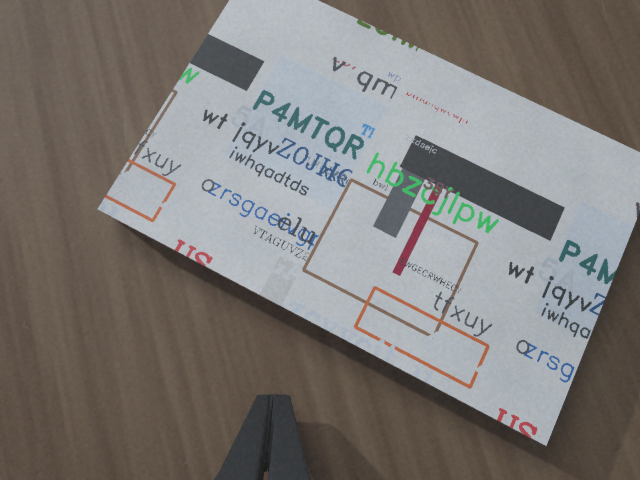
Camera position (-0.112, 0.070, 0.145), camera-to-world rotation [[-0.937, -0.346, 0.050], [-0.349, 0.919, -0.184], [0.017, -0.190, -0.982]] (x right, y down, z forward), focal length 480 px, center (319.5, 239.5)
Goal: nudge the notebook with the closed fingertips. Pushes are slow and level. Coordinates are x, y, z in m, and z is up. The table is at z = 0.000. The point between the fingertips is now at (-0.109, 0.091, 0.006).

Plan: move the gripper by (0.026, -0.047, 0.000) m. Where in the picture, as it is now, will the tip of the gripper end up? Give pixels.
(249, 210)

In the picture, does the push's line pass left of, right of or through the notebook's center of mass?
Left of it

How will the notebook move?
It slides, and turns clockwise by about 15° (seen from above).
